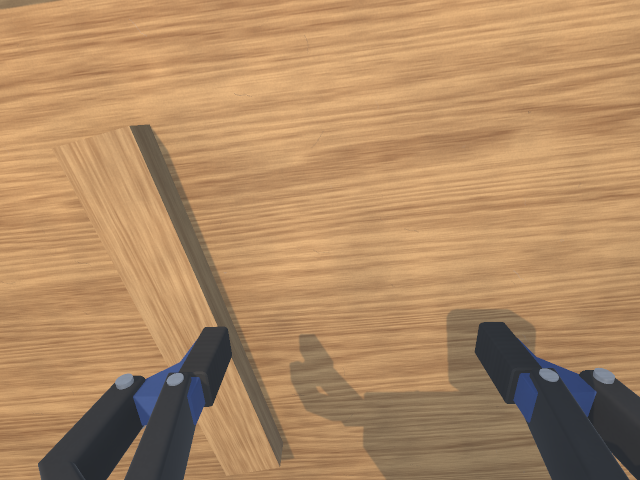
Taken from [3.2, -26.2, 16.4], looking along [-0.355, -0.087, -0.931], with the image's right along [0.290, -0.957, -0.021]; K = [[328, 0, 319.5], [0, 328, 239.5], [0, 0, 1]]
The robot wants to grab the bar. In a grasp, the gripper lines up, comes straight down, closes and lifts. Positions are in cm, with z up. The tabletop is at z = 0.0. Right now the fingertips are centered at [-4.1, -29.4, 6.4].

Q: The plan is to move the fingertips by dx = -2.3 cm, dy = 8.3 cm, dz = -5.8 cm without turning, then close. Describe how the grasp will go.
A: It's held firmly, and lifts cleanly.

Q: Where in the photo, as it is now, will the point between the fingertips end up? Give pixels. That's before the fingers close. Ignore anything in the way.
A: [184, 265]

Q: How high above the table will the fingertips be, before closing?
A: 0.6 cm

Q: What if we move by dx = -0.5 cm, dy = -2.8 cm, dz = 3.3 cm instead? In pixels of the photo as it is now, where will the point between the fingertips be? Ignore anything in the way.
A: [444, 450]
